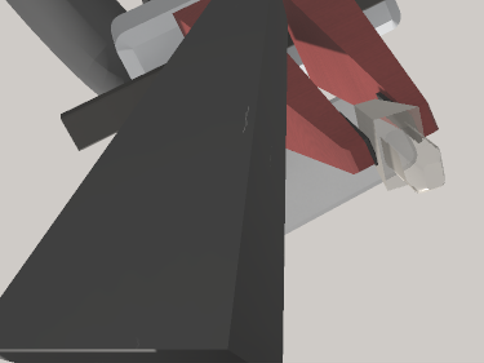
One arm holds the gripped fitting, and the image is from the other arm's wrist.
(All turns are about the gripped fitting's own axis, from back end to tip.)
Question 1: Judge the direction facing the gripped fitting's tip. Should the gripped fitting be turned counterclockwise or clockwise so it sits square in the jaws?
Counterclockwise
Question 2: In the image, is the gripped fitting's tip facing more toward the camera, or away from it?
Toward
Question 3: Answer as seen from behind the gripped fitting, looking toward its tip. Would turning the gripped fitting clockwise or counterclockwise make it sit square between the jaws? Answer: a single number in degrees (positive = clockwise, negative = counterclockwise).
12
